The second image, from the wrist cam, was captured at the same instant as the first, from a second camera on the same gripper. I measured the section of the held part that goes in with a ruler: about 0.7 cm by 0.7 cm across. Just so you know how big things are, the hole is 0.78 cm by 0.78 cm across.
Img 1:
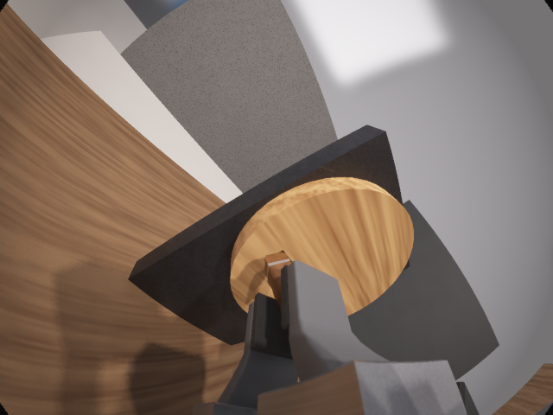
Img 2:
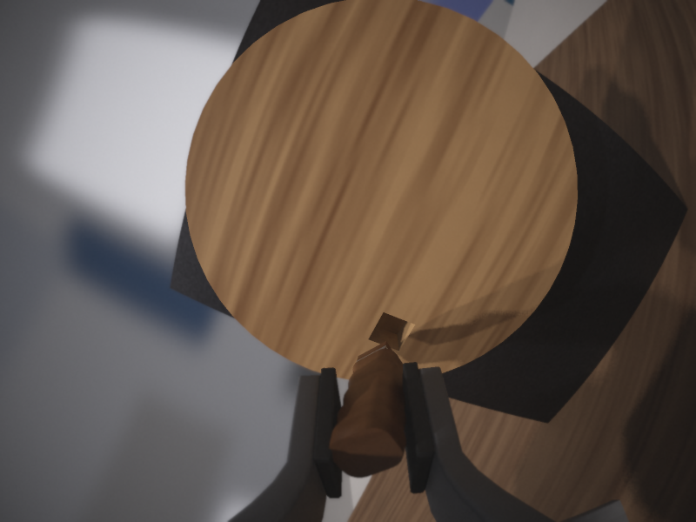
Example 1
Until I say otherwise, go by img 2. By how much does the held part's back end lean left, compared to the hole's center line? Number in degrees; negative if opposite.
4
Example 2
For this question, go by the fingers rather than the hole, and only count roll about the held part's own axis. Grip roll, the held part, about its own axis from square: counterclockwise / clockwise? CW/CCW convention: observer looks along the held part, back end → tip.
counterclockwise
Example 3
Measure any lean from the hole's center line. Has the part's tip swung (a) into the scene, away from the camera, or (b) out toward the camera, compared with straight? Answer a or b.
a
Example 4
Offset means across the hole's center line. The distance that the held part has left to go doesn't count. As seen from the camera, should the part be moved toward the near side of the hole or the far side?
near
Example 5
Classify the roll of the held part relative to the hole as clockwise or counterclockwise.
clockwise
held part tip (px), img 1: (272, 259)
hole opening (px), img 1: (278, 261)
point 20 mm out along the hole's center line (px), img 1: (288, 307)
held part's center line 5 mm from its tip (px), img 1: (278, 269)
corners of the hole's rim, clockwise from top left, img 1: (263, 259), (283, 249), (292, 262), (274, 271)
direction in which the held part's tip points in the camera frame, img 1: [-0.36, -0.52, 0.78]
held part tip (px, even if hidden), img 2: (381, 357)
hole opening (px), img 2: (391, 332)
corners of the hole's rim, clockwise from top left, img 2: (383, 312), (415, 324), (399, 350), (368, 339)
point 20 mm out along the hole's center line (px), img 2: (397, 395)
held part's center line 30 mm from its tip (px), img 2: (367, 444)
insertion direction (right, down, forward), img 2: [0.06, -0.36, 0.93]
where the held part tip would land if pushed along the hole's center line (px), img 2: (380, 349)
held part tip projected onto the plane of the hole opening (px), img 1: (271, 252)
